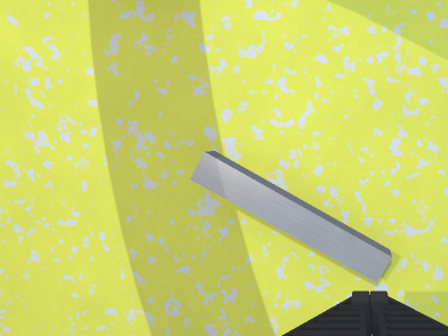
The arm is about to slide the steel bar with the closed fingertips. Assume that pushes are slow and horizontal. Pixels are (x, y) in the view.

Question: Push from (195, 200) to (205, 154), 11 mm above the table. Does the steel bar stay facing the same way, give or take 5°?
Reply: No.
